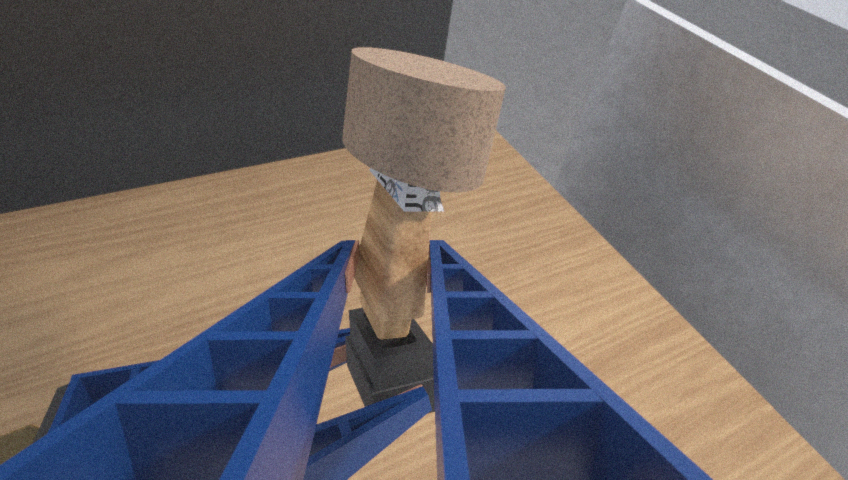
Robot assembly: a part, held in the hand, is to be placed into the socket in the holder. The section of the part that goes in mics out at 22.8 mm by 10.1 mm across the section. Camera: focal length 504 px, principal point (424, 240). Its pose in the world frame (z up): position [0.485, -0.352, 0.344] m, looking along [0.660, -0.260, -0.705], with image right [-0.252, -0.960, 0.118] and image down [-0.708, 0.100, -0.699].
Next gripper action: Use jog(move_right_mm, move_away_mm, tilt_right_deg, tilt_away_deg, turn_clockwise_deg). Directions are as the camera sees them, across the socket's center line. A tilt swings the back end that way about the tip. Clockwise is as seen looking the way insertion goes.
jog(1.9, 0.5, -10, 5, 1)
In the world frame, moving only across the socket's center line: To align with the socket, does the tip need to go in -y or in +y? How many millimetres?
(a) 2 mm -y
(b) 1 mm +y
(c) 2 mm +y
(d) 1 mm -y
a
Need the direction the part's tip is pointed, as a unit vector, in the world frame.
[-0.31, 0.15, -0.94]
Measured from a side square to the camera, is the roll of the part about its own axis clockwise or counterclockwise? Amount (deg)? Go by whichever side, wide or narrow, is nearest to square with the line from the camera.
24° counterclockwise
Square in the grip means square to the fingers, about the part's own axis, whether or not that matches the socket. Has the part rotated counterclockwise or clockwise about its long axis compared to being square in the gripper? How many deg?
22° counterclockwise
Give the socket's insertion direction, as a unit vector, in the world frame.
[-0.43, 0.00, -0.90]
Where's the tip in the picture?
(382, 317)
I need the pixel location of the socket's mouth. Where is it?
(388, 326)
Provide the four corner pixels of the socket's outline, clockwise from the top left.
(361, 313), (393, 307), (418, 341), (382, 349)
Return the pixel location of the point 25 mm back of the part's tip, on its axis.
(394, 249)
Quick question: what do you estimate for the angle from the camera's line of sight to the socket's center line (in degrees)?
59
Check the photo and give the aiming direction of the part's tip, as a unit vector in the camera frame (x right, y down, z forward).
[-0.17, 0.89, 0.42]
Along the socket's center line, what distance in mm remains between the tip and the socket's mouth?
4 mm
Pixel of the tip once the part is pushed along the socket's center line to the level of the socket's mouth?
(382, 327)
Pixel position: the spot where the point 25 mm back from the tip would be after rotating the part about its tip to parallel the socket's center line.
(380, 245)
